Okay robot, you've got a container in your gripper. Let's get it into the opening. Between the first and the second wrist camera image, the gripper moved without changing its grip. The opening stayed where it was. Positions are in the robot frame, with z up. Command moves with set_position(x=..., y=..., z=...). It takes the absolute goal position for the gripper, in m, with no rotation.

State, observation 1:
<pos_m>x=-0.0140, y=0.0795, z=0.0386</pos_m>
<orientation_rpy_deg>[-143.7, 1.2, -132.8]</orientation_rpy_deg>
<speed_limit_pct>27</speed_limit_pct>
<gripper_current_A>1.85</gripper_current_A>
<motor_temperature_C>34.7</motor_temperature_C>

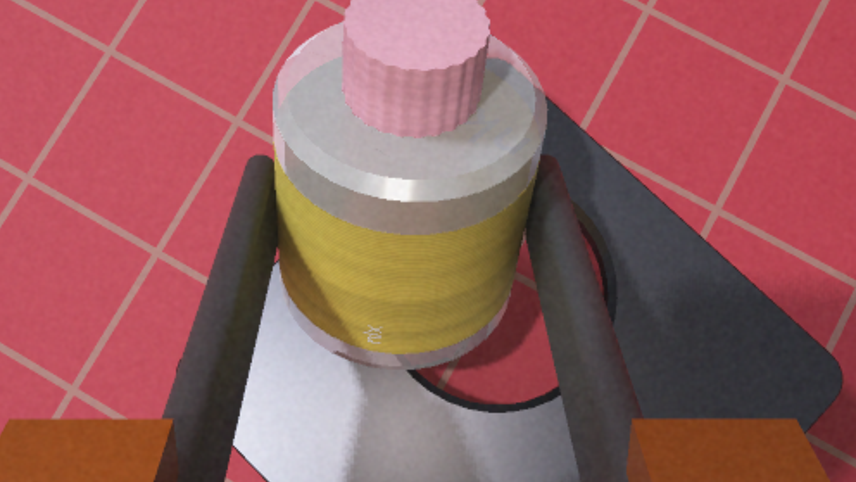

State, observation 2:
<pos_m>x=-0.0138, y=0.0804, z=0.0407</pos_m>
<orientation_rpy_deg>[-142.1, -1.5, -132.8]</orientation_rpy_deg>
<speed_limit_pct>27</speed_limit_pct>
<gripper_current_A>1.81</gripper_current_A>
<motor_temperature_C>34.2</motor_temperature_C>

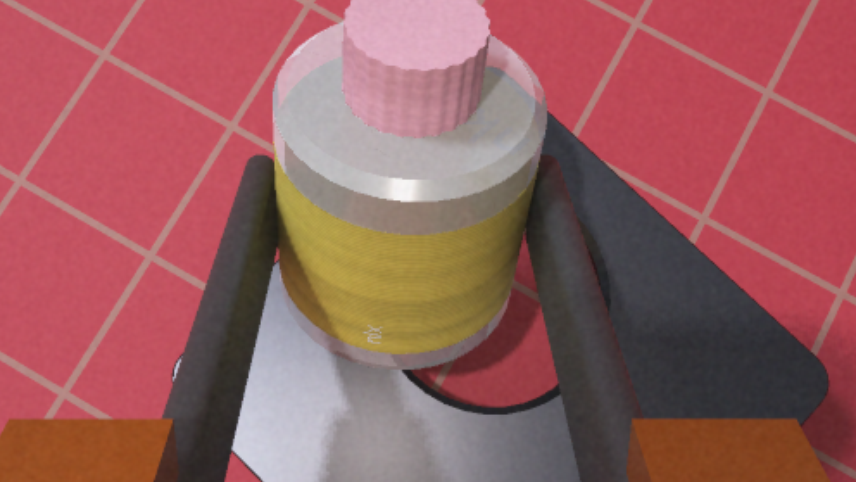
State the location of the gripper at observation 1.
x=-0.0140, y=0.0795, z=0.0386
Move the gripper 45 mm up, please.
set_position(x=-0.0138, y=0.0804, z=0.0857)
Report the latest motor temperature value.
34.2 C
